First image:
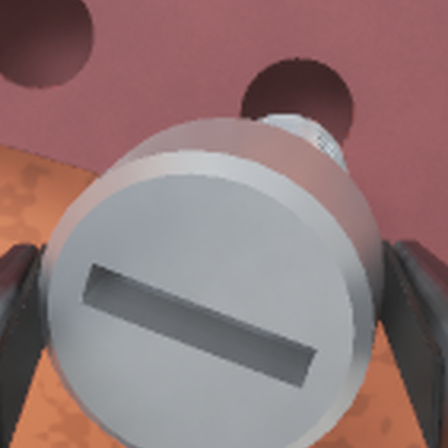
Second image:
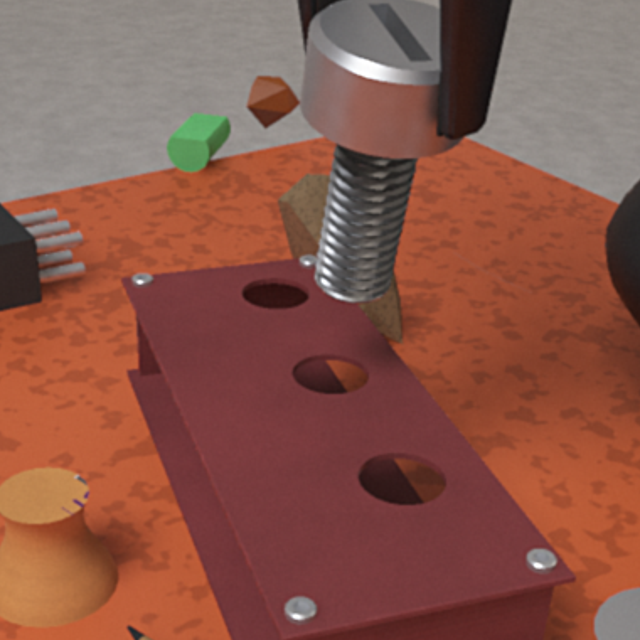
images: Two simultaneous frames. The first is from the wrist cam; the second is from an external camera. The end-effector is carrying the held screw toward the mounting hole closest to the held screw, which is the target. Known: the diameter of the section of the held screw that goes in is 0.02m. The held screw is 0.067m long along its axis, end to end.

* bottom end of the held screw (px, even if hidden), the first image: [287, 173]
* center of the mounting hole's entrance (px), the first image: [297, 113]
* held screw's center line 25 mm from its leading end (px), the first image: [261, 217]
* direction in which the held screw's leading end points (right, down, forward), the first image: [0.19, -0.25, 0.95]
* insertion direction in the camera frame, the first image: [-0.02, -0.30, 0.95]
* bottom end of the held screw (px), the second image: [352, 281]
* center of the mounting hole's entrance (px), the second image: [330, 373]
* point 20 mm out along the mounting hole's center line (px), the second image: [334, 307]
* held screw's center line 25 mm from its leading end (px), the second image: [367, 197]
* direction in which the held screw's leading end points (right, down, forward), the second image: [-0.12, 0.71, 0.70]
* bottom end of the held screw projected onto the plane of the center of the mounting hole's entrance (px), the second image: [345, 377]
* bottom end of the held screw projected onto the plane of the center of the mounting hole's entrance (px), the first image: [278, 126]

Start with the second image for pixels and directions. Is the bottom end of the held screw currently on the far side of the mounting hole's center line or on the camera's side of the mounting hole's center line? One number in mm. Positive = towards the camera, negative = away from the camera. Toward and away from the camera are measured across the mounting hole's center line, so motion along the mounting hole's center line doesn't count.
1.2

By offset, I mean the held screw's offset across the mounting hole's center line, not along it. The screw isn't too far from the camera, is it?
No, it isn't.

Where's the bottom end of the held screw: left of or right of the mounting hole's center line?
right

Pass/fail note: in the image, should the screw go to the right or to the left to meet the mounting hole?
To the left

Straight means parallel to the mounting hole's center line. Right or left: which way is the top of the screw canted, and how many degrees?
Right, 5 degrees

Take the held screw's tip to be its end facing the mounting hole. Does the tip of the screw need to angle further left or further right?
Further right

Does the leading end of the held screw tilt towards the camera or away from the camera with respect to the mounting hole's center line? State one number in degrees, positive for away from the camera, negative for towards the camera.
11

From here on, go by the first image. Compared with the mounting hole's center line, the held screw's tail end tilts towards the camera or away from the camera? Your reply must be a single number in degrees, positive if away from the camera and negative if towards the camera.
-6

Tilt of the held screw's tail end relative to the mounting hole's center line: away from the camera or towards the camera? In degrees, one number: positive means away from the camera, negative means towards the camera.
-6
